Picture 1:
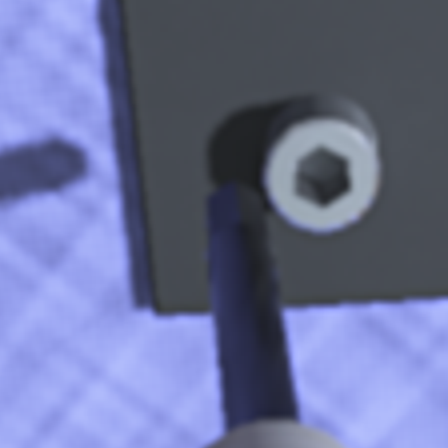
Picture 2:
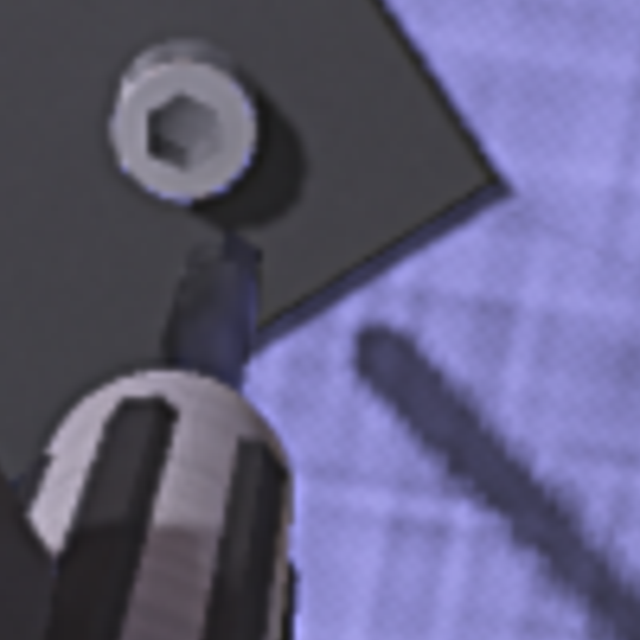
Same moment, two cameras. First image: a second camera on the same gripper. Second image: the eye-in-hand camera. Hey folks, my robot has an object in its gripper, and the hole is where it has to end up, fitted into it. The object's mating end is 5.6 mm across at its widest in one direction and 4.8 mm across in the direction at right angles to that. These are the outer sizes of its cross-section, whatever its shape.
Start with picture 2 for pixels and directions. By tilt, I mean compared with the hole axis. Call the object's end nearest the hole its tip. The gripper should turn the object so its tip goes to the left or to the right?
So the tip goes to the left.

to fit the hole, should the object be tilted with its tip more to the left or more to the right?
left

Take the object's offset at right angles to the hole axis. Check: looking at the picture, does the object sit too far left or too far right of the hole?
Too far right

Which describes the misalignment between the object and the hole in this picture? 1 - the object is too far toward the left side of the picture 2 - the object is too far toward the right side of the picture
2

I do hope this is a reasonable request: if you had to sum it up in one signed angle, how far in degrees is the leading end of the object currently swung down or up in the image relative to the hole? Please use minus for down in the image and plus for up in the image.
-4°

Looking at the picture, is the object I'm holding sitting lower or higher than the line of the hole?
lower
